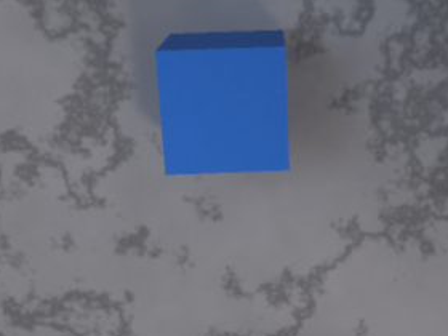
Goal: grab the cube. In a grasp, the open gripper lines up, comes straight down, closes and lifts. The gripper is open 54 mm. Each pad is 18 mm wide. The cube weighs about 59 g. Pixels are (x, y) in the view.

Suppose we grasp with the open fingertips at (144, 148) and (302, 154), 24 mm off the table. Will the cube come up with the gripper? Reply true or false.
true
